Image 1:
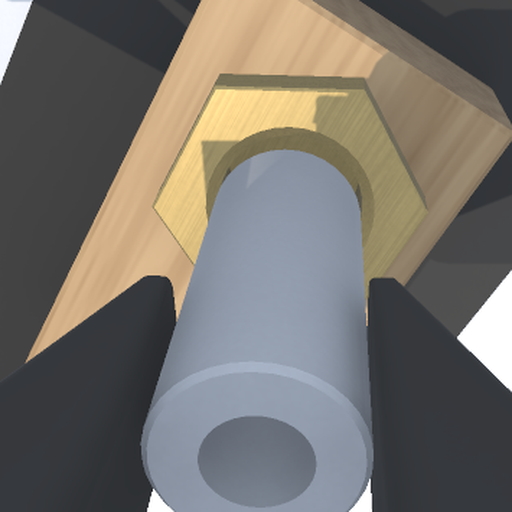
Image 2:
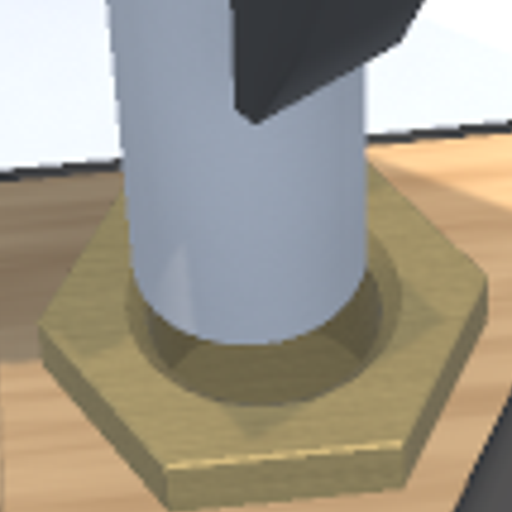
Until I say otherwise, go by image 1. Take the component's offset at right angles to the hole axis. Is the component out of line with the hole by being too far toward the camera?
Yes
